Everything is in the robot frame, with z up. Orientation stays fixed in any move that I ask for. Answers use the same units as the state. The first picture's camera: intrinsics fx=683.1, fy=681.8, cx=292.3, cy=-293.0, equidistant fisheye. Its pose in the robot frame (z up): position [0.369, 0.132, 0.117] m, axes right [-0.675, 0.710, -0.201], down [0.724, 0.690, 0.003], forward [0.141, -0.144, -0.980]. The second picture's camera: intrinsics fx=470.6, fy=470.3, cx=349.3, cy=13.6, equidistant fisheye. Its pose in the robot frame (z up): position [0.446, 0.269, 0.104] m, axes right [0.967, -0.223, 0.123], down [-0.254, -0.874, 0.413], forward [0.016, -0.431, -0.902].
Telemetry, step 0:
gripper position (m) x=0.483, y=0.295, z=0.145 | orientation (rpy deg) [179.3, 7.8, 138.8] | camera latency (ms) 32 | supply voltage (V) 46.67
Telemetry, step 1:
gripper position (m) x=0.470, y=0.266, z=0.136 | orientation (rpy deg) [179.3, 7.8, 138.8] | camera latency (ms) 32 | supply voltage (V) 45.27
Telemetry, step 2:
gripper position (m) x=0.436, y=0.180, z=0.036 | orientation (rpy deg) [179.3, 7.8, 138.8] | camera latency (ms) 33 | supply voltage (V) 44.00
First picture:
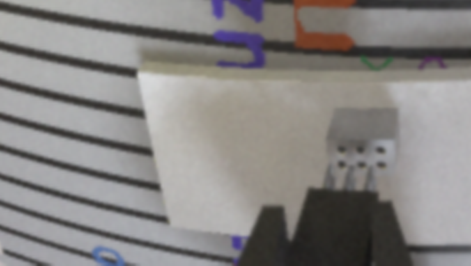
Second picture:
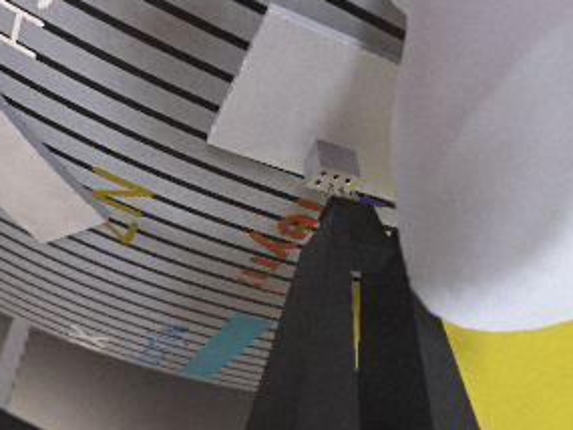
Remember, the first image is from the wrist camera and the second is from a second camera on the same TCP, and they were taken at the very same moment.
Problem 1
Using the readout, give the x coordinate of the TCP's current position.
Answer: 0.436

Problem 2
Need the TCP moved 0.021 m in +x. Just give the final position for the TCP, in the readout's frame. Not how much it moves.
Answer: x=0.457, y=0.180, z=0.036
